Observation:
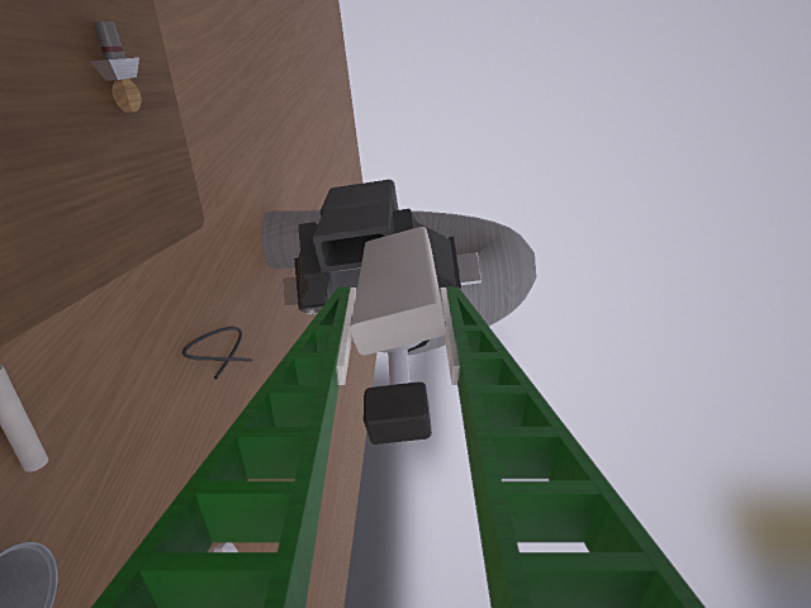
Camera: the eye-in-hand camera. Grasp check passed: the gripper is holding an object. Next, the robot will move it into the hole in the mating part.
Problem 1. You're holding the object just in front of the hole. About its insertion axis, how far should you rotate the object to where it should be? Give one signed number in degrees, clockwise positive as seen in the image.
+8°
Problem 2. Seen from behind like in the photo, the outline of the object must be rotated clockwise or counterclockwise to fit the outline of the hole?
clockwise
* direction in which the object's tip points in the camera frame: [0.00, -0.46, 0.89]
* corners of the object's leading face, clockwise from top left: x=363, y=242, x=425, y=225, x=431, y=249, x=371, y=265
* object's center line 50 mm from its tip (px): x=398, y=300
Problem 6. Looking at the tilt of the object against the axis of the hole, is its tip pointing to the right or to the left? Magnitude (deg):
0 deg
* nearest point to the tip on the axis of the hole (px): x=354, y=251
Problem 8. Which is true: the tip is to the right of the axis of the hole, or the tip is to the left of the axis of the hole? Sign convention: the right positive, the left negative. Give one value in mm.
17.3
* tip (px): x=397, y=245
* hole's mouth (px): x=354, y=250
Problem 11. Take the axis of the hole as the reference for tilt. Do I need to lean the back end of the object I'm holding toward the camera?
No.
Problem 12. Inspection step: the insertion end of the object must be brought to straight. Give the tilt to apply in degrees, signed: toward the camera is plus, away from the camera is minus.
3°
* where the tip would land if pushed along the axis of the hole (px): x=397, y=244
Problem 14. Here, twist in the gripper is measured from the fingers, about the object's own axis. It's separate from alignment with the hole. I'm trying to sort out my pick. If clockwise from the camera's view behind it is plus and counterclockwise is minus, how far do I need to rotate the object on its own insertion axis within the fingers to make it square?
16°
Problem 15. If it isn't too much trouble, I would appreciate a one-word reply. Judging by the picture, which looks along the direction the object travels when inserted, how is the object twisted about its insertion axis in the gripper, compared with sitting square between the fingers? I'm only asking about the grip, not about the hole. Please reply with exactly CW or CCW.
CCW
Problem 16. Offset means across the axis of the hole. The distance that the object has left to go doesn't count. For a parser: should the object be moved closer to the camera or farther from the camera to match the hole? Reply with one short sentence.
It should be moved farther from the camera.
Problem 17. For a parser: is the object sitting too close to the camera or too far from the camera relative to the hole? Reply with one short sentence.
It is too close to the camera.
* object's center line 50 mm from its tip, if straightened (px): x=397, y=308
